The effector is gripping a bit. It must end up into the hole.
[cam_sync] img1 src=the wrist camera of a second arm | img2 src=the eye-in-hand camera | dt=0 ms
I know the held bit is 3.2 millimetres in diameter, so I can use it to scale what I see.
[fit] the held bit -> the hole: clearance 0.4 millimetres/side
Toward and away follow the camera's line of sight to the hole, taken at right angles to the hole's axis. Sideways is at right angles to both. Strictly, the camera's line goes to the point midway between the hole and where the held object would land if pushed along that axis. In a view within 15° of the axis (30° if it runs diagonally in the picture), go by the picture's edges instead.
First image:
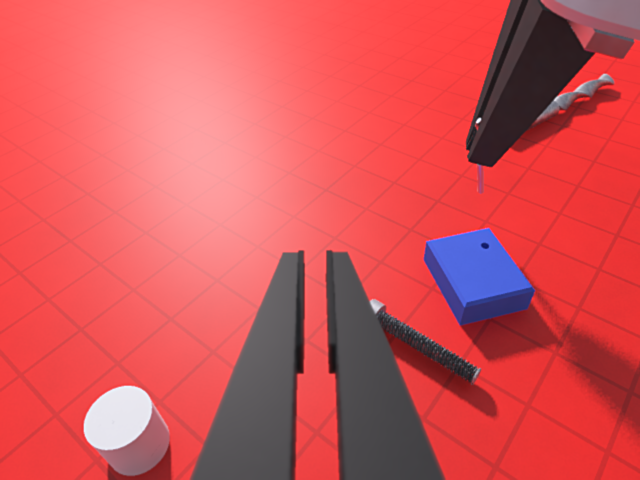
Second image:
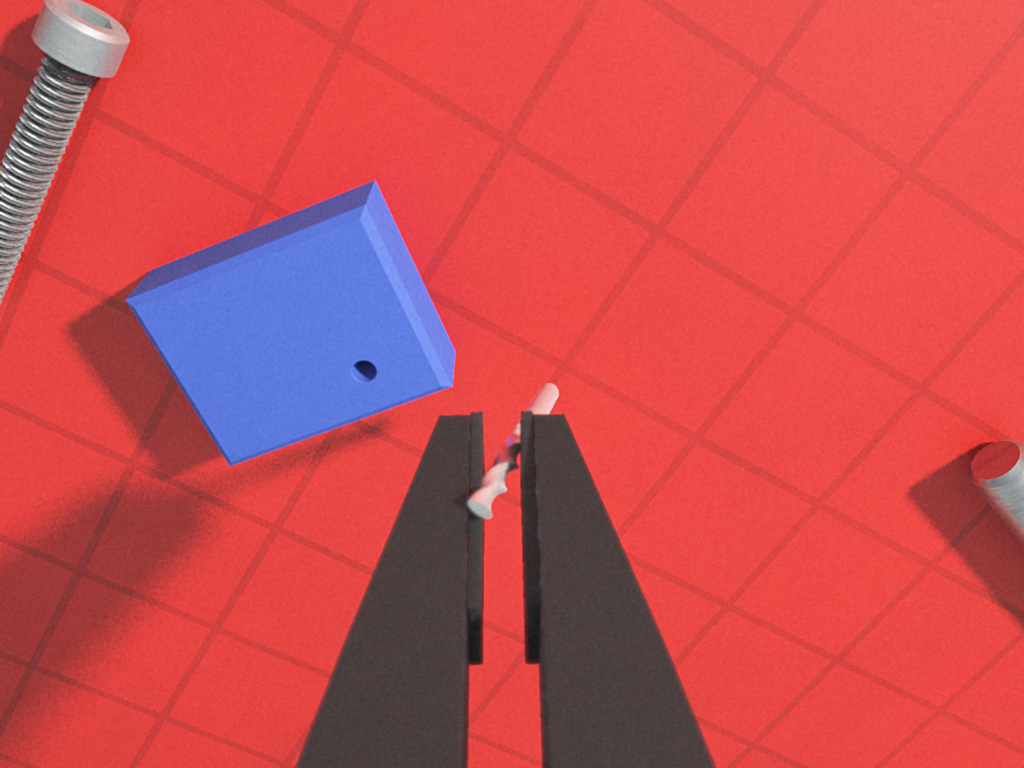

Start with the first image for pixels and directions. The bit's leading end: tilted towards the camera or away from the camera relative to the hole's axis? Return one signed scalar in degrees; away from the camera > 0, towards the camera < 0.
+15
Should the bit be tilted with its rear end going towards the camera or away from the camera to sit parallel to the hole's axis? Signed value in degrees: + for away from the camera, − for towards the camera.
+15
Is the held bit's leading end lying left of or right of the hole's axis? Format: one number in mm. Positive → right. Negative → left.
-8.6
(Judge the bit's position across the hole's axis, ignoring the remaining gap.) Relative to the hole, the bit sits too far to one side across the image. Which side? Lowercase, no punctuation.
left
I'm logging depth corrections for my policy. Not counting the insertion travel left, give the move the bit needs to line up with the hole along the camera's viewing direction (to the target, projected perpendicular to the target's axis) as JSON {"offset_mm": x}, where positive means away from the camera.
{"offset_mm": -29.4}
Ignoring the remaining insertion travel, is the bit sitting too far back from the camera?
Yes.
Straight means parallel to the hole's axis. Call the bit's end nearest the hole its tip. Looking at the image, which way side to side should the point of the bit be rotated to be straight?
Left
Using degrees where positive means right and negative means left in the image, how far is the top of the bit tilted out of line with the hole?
-9°
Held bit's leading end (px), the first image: (481, 191)
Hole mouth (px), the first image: (485, 245)
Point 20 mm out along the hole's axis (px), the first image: (493, 215)
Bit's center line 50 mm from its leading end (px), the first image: (478, 120)
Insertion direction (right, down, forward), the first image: [0.05, 0.71, 0.70]
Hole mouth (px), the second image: (364, 371)
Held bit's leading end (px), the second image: (549, 392)
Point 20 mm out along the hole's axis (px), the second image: (348, 431)
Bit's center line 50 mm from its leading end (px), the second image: (480, 509)
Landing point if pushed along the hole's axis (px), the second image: (546, 366)
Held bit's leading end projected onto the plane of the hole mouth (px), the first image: (477, 205)
